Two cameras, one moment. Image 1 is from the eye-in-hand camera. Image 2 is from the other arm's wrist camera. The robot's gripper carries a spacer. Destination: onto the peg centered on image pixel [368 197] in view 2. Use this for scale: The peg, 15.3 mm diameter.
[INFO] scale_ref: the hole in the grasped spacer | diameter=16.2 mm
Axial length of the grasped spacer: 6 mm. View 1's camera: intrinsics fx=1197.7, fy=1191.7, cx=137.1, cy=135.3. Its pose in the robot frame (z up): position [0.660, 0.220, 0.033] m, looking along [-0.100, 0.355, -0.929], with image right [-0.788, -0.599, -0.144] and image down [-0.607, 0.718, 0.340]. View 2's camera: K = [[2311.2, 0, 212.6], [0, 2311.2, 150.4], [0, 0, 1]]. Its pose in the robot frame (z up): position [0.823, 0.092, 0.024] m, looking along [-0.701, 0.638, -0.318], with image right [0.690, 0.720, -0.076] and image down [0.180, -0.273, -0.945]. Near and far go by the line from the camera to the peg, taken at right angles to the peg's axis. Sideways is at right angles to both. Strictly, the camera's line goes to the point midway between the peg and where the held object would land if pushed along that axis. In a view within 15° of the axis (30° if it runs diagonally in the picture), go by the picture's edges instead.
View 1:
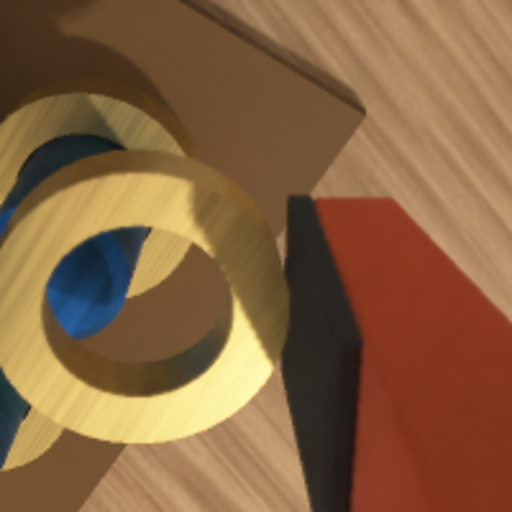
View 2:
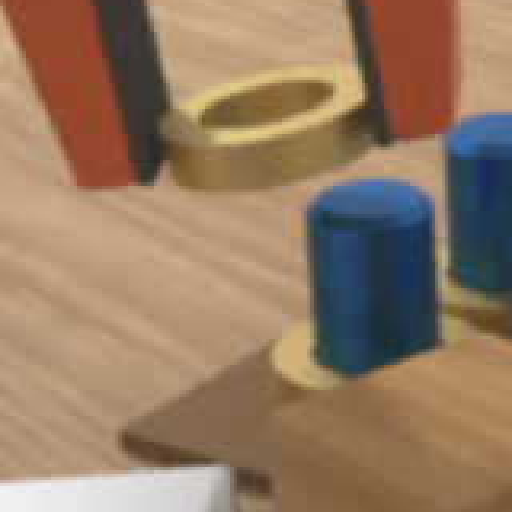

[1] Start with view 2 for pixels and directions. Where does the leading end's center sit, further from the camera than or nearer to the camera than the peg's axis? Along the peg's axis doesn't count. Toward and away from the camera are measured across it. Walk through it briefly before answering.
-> View 2: leading end at (277,151), peg at (368,197)
View 1: leading end at (137,282), peg at (47,280)
Let g be the gap along the axis, d the offset away from view 2's camera, and s the offset to the right in view 2
s ≈ -10.2 mm
In view 2 it looks 5.8 mm out along the axis: 0.94 g + 0.34 d + 0.01 s = 5.8
In view 1 it looks -3.1 mm out along the axis: 0.5 g + 0.74 d + 0.45 s = -3.1
Solving: g = 7.3 mm, d = -2.9 mm
=> Nearer

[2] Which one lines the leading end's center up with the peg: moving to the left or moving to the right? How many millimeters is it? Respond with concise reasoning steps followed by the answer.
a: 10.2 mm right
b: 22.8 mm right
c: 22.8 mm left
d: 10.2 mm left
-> Leading end at (277,151), peg at (368,197)
Gap along the axis ≈ 7.2 mm
Pushed straight on, it lands at (281,211)
Its miss has a component of 88.1 px to the left
Scale that way ≈ 8.6 px/mm
Offset = 88.1 / 8.6 = 10.2 mm
=> a

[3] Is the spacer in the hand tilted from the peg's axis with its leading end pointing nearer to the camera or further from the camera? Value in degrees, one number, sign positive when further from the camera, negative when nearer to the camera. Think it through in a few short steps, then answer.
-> Leading end at (277,151)
10 mm back along its center line: (258,70)
If it were straight, that would be at (271,68)
The difference has a component of 0.2 px further from the camera
At about 2.53 px/mm, that's 0.2 / 2.53 = 0.1 mm
Its tail end leans asin(0.1 / 10) = 1° that way, so its leading end points nearer to the camera
=> -1

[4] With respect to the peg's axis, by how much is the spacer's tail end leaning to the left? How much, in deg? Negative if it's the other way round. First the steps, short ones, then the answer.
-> Leading end at (277,151)
10 mm back along its center line: (258,70)
If it were straight, that would be at (271,68)
The difference has a component of 12.7 px to the left
At about 8.8 px/mm, that's 12.7 / 8.8 = 1.4 mm
Its tail end leans asin(1.4 / 10) = 8° that way, so its leading end points to the right
=> 8
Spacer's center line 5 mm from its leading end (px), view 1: (137,309)
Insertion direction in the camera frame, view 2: [0.08, 0.95, 0.32]
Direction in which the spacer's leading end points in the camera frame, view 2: [0.22, 0.93, 0.30]
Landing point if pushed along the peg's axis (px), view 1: (148,247)
